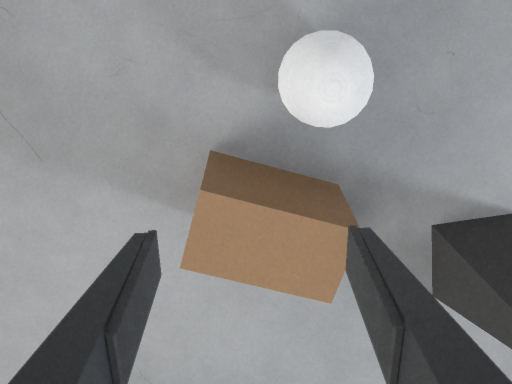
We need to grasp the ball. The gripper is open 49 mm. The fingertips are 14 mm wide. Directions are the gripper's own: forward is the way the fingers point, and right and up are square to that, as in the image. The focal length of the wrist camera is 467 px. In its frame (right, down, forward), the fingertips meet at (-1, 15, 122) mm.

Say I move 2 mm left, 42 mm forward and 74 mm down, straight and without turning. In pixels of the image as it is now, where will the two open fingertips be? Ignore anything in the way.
(189, 359) and (309, 356)

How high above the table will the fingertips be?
72 mm

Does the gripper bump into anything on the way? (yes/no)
no

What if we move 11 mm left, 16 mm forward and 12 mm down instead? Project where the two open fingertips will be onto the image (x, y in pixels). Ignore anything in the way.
(134, 260) and (296, 257)

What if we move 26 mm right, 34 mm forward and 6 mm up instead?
(257, 182) and (408, 179)
